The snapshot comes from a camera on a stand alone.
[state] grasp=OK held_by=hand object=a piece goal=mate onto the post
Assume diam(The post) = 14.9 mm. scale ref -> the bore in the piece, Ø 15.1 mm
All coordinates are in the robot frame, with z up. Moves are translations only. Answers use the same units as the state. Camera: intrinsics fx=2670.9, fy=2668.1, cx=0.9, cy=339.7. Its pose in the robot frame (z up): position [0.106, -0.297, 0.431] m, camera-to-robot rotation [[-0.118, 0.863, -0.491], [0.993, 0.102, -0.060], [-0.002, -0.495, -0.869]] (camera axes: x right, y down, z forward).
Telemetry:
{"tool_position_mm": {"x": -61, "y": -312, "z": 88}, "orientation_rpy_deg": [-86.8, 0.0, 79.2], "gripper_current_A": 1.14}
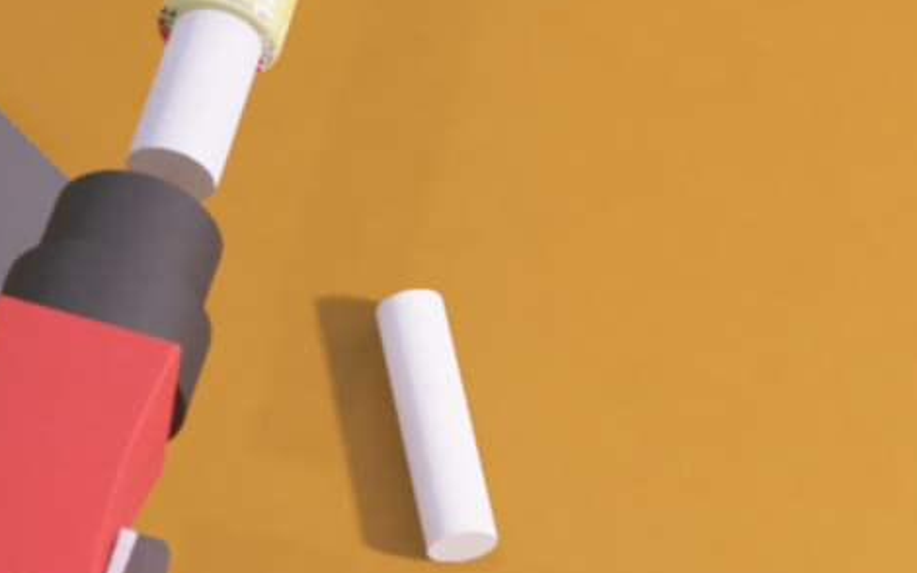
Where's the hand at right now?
{"x": -61, "y": -312, "z": 88}

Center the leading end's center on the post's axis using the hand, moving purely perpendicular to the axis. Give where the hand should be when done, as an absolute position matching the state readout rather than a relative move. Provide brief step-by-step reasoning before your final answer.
Now at {"x": -61, "y": -312, "z": 88}
Move by {"x": 0, "y": 1, "z": -7}
x: -61 + 0 = -61
y: -312 + 1 = -311
z: 88 - 7 = 81
Answer: {"x": -61, "y": -311, "z": 81}

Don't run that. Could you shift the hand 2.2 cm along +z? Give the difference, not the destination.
{"x": 0, "y": 0, "z": 22}

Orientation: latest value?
[-86.8, 0.0, 79.2]
